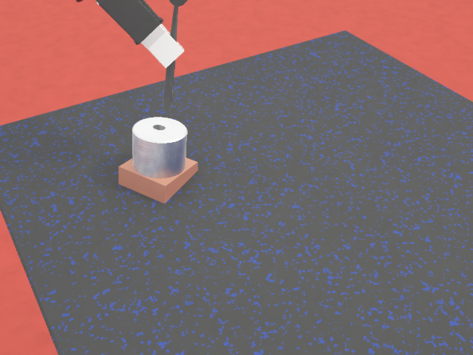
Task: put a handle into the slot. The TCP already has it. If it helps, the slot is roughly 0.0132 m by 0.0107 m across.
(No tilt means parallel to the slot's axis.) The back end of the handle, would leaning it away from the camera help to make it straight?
No
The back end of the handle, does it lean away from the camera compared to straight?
Yes
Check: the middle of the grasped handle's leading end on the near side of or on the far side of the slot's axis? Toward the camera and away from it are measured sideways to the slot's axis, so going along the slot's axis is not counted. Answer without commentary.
Far side
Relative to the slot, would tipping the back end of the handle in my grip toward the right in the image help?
No
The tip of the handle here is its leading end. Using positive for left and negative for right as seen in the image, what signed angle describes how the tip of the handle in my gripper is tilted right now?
3°
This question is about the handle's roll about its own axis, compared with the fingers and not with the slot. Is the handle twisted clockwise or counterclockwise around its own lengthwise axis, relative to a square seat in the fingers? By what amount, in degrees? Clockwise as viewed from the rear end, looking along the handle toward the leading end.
Unclear from this view: somewhere between 65° clockwise and 12° clockwise. A closer look or another angle would help.
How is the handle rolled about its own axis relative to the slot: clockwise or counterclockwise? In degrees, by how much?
Unclear from this view: somewhere between 38° clockwise and 16° counterclockwise. A closer look or another angle would help.
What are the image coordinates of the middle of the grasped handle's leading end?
(166, 111)
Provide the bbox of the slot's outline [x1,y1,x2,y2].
[152, 124, 165, 130]
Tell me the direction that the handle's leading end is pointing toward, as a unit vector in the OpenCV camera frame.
[-0.15, 0.86, 0.49]
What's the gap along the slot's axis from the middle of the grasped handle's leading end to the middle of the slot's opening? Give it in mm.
14 mm
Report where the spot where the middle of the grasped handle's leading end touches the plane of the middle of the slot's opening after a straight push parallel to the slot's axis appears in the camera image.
(166, 124)
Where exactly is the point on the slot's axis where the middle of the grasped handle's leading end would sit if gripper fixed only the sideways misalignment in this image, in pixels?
(159, 114)
